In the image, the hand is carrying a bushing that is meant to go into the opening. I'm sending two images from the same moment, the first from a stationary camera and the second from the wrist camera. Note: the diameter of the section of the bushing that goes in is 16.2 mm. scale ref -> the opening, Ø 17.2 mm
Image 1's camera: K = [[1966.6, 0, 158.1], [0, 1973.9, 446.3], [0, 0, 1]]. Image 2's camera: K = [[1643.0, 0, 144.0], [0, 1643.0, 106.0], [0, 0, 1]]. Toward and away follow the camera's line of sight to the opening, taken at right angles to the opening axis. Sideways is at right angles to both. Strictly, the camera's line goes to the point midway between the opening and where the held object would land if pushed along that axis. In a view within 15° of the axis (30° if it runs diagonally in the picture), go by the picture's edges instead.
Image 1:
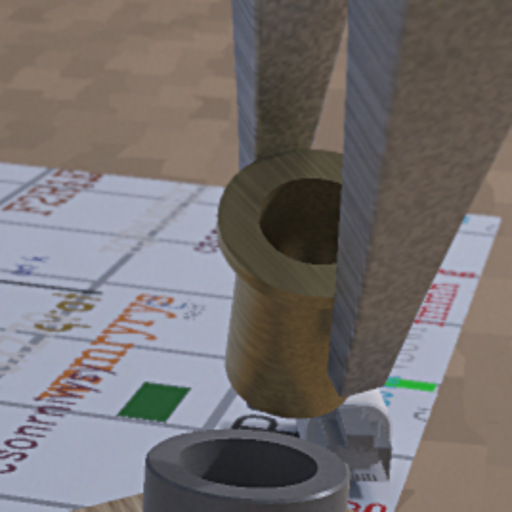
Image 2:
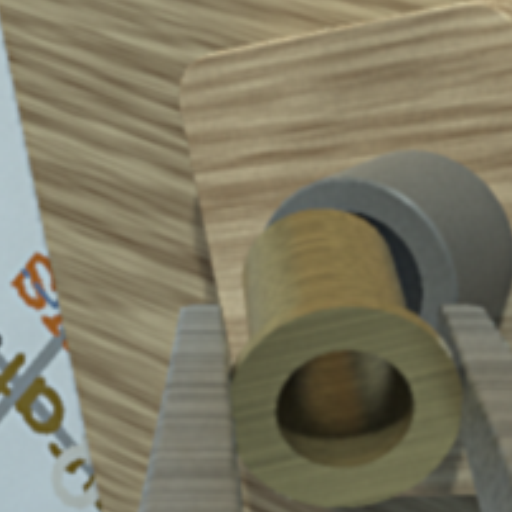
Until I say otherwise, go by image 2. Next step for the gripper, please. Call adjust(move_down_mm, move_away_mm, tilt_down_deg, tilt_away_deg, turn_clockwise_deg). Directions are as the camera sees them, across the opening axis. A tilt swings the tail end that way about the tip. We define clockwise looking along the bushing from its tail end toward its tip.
adjust(2.6, 3.5, -28, 19, 0)
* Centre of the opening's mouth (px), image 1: [247, 462]
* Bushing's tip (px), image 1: [291, 365]
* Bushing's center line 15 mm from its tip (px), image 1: [305, 282]
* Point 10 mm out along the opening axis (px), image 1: [253, 384]
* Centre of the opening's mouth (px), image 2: [351, 285]
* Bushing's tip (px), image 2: [318, 276]
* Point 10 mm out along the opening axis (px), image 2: [314, 306]
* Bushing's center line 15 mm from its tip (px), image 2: [332, 350]
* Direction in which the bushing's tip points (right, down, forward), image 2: [0.00, -0.39, 0.92]
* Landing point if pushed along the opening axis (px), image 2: [365, 252]
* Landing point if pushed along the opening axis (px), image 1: [283, 463]
